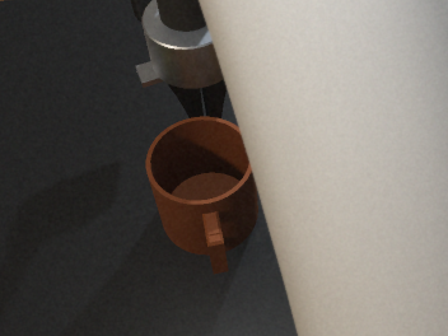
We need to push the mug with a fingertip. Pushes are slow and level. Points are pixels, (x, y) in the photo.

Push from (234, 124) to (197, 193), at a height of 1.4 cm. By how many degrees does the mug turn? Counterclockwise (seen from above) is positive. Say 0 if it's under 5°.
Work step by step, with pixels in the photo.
In the photo, it goes mostly down.
The center of mass is at (207, 196). Projected to the push's height, it's at (209, 208).
The push's line passes left of the center of mass.
Pushing down, left of the center of mass, turns it counterclockwise.
Answer: 29
